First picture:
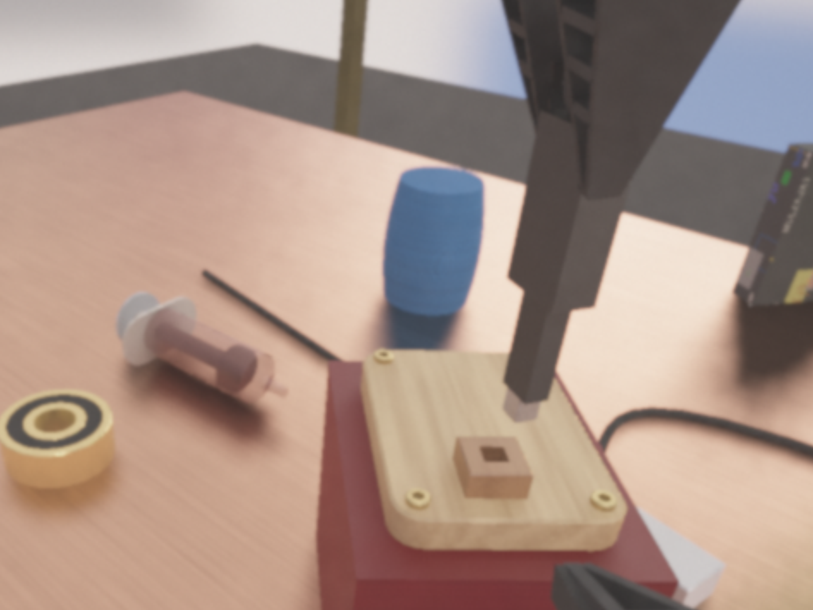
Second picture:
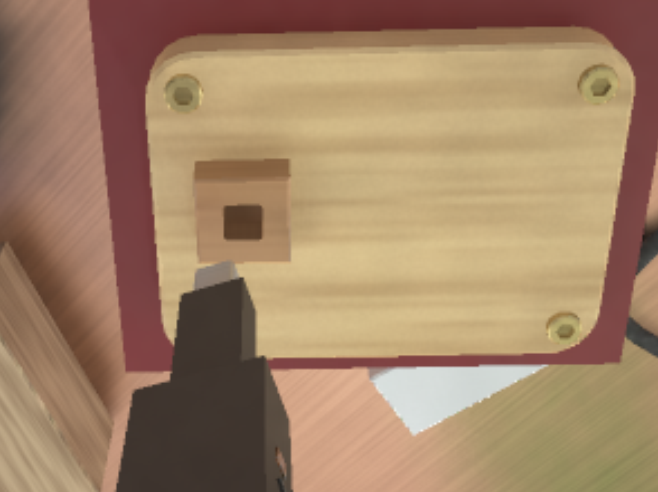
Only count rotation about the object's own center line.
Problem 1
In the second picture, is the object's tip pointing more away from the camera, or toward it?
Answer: Away
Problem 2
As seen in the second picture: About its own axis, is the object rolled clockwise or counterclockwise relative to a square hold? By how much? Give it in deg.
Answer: Counterclockwise, 17°
